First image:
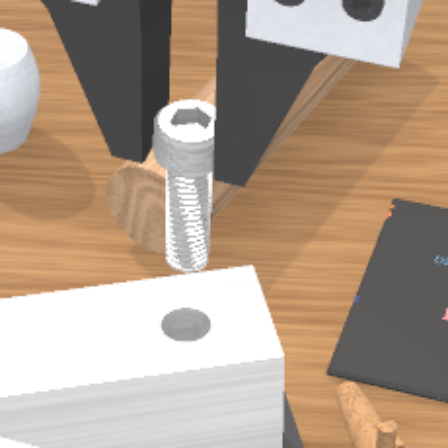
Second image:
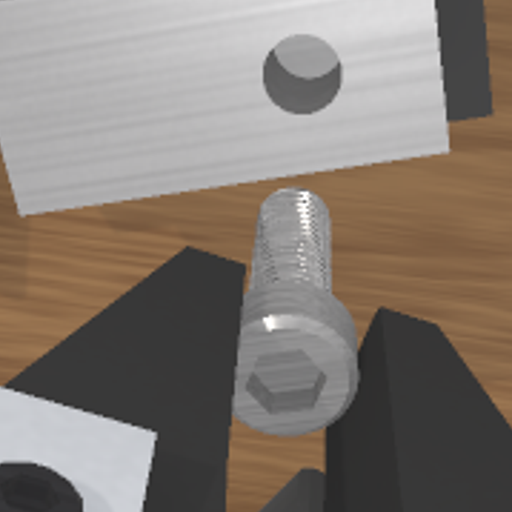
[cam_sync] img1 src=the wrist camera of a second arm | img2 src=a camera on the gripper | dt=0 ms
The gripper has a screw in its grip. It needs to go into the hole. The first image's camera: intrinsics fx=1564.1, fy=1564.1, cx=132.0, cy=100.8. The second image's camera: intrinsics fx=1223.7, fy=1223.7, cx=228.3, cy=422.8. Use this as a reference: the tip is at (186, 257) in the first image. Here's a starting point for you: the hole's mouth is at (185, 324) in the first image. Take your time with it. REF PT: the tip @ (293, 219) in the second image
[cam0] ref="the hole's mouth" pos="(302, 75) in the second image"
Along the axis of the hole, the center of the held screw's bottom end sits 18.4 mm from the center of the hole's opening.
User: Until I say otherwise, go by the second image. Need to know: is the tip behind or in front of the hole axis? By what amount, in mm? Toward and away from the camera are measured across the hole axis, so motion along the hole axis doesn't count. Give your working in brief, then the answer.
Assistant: The second image: tip at (293, 219), hole at (302, 75)
The first image: tip at (186, 257), hole at (185, 324)
Let g be the gap along the axis, d the offset away from the second image's camera, and s the offset to the right in the second image
s ≈ 1.5 mm
In the second image it looks 11.1 mm out along the axis: 0.25 g + 0.97 d - 0.02 s = 11.1
In the first image it looks 8.9 mm out along the axis: 0.74 g - 0.67 d - 0.11 s = 8.9
Solving: g = 18.4 mm, d = 6.7 mm
=> 6.7 mm behind

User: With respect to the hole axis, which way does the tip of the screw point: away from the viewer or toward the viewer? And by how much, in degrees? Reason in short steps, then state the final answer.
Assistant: If it were straight, the screw would be seen about 21° from end-on
It's seen about 25° from end-on
Its tail end leans 25 - 21 = 4° away from the viewer, so its tip points toward the viewer
=> 4° toward

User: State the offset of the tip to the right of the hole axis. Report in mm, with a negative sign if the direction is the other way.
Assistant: 1.5

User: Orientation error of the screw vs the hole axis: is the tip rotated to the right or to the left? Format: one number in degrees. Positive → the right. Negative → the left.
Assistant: -3
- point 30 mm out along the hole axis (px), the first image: (181, 157)
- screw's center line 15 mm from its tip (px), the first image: (189, 174)
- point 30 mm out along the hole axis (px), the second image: (280, 184)
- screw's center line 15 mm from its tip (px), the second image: (289, 312)
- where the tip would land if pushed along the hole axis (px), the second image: (304, 149)
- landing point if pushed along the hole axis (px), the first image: (189, 358)
